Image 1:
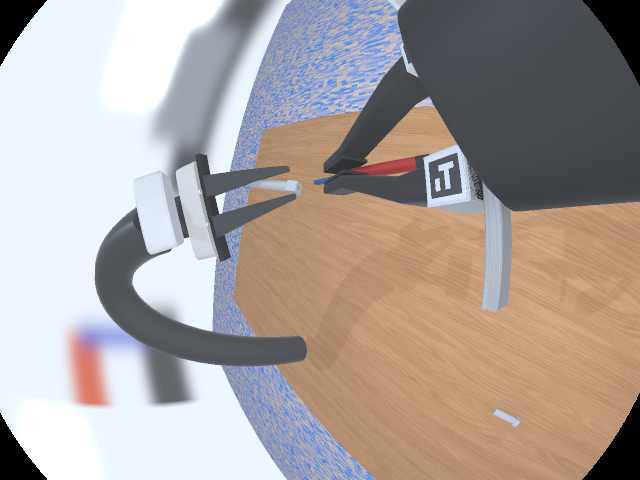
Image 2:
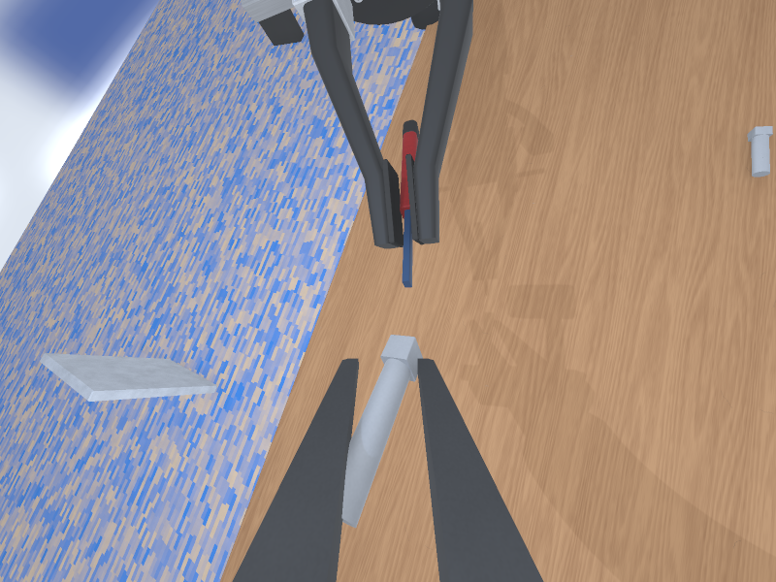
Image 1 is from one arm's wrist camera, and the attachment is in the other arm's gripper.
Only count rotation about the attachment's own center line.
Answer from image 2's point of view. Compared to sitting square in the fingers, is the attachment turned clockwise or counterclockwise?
counterclockwise
